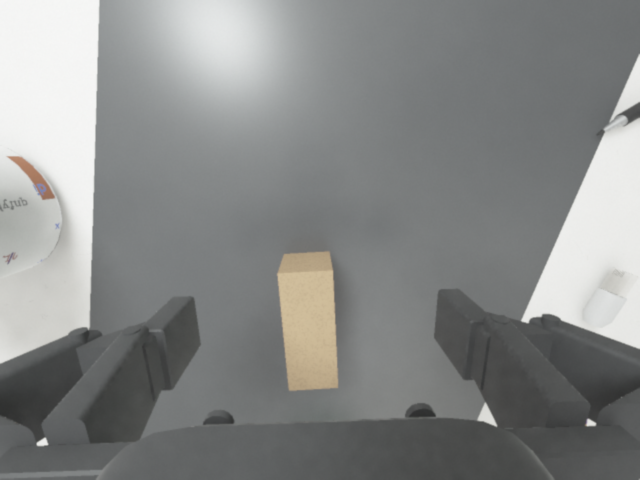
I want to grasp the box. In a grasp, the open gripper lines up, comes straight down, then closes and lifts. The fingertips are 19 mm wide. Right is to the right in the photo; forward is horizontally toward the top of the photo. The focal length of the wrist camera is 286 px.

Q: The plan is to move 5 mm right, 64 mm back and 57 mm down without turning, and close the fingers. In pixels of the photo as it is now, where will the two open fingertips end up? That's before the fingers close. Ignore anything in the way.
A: (252, 364) and (396, 360)

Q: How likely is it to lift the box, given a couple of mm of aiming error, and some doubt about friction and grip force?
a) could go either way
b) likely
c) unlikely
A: b

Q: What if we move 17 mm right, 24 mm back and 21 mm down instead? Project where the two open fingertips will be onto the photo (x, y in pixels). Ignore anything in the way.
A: (257, 342) and (448, 336)

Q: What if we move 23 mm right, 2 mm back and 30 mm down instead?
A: (269, 292) and (455, 287)

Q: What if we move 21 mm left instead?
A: (142, 322) and (381, 315)

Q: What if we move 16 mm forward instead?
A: (193, 282) and (439, 275)

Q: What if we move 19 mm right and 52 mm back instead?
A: (255, 427) and (466, 420)
